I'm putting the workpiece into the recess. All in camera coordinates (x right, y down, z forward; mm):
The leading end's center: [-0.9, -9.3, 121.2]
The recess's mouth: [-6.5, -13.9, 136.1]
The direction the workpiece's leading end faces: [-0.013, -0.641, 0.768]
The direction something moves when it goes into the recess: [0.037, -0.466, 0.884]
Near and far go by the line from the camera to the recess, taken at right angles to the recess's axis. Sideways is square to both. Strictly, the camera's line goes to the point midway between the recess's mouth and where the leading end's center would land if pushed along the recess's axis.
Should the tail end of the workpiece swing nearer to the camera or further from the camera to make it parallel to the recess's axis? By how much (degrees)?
Nearer, 11°
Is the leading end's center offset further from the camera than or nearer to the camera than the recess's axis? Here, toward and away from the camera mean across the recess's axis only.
Nearer
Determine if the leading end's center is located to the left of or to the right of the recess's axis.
Right
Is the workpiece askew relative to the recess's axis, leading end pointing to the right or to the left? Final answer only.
Left
